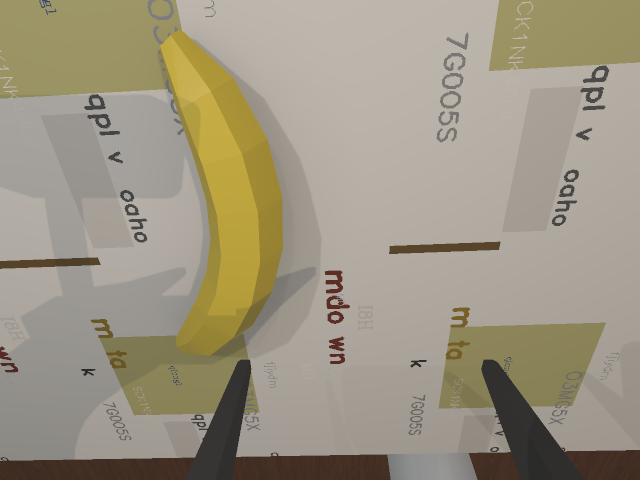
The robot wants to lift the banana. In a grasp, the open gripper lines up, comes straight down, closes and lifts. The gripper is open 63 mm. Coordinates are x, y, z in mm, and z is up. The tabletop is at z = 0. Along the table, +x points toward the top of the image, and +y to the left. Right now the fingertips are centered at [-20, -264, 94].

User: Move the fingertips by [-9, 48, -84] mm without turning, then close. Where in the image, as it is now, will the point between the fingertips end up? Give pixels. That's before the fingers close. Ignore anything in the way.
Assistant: [248, 239]

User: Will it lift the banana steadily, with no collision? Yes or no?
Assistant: Yes
